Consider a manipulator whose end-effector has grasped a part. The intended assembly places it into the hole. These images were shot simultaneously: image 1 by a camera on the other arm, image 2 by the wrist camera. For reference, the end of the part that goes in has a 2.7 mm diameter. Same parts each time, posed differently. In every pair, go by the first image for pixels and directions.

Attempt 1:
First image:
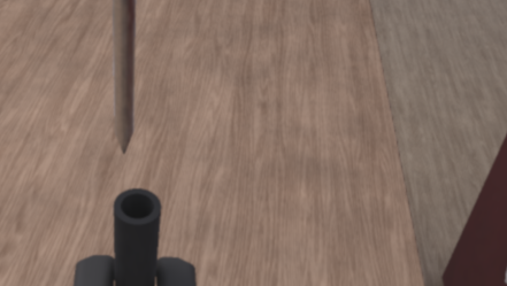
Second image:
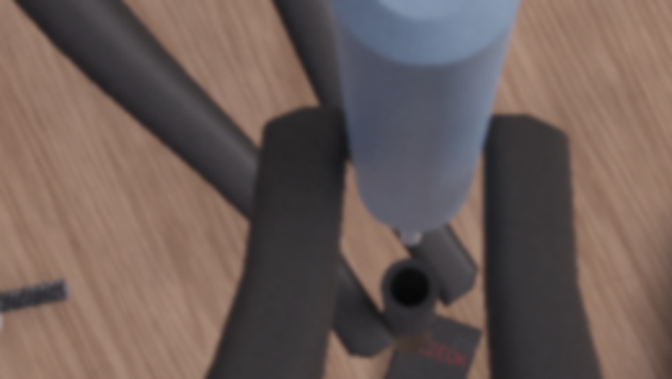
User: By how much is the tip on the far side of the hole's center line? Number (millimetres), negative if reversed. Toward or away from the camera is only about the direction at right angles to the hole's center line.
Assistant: -3
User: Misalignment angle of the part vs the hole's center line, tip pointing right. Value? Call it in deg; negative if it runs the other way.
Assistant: 0
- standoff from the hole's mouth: 15 mm

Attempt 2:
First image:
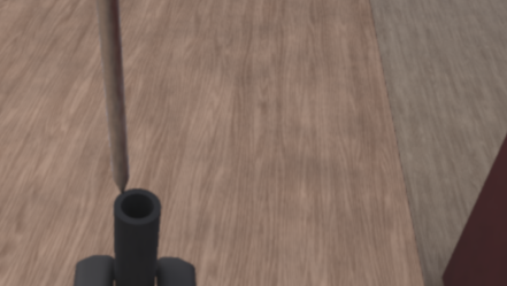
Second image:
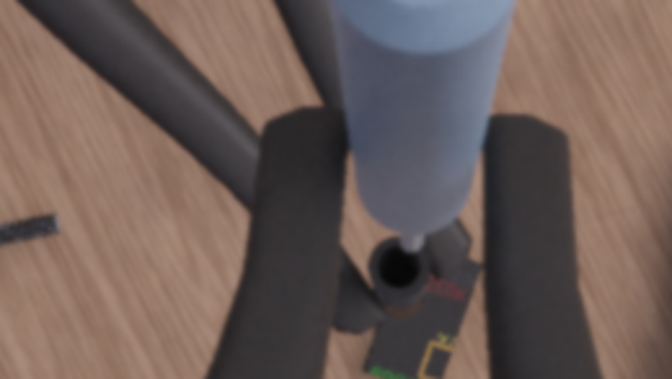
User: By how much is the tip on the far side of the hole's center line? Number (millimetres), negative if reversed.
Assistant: -1
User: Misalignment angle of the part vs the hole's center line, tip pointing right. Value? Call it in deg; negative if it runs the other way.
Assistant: 3
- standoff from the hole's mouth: 4 mm

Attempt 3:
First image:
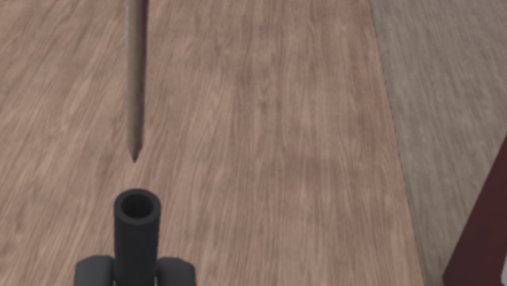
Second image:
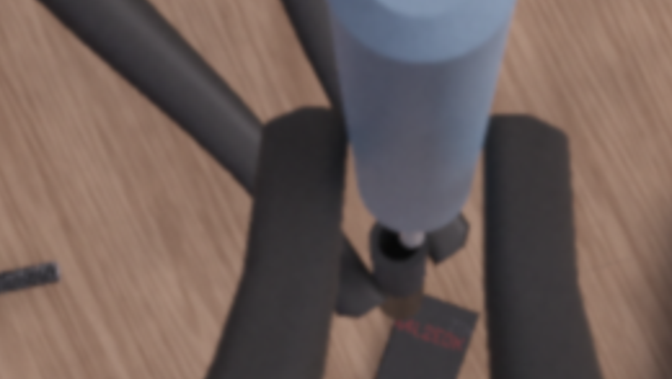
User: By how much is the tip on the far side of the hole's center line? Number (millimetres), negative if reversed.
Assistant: 2
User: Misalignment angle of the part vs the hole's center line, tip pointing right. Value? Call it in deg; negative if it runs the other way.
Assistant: 0
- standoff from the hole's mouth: 8 mm

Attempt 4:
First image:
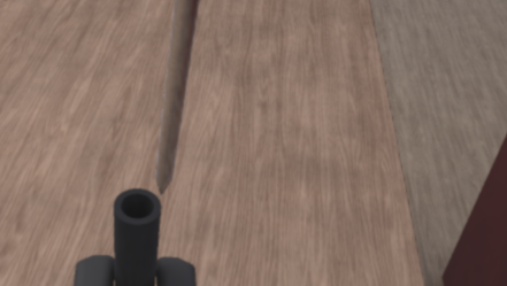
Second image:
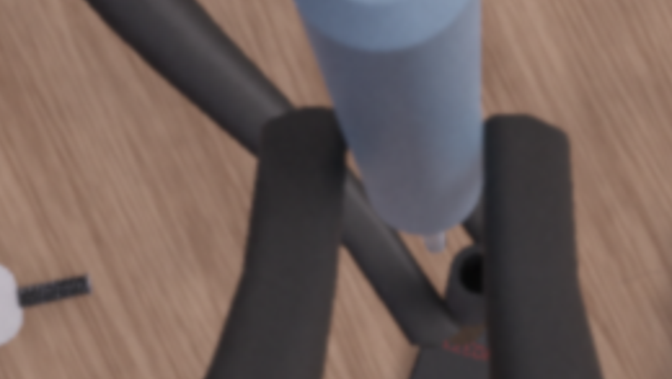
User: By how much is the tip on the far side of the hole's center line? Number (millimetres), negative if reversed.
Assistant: -5
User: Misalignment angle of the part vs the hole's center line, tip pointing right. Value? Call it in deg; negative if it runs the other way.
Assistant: -2
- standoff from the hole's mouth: 8 mm

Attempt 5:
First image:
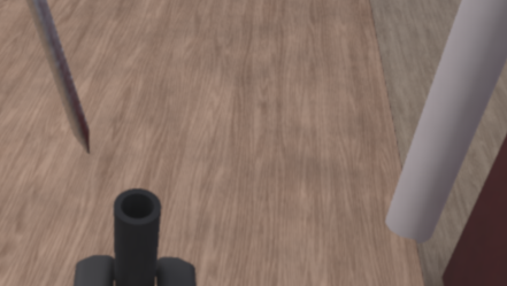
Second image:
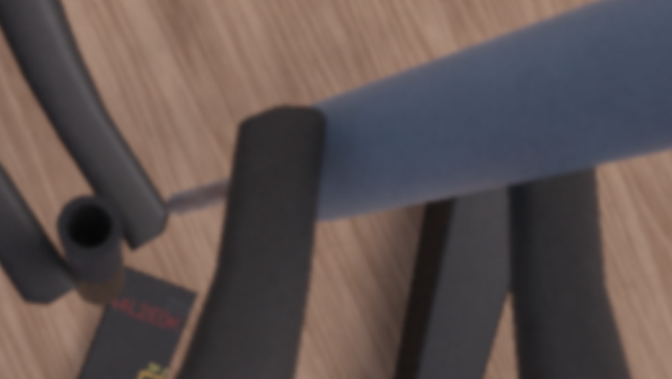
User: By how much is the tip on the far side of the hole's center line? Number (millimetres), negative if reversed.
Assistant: 4
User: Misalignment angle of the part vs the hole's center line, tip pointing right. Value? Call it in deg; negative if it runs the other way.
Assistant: 15
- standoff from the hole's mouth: 8 mm

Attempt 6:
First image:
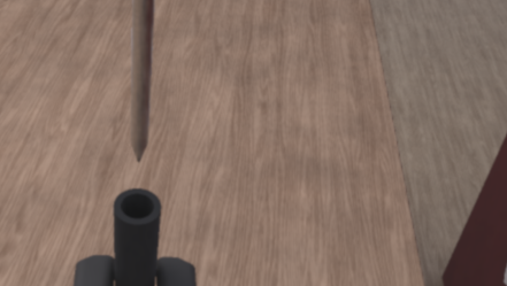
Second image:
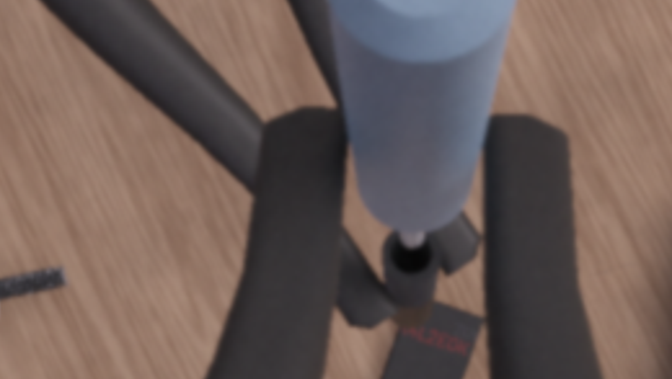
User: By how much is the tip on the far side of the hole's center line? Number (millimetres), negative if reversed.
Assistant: 0
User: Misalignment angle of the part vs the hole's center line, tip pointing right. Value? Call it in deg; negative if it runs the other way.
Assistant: 0
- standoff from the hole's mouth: 10 mm
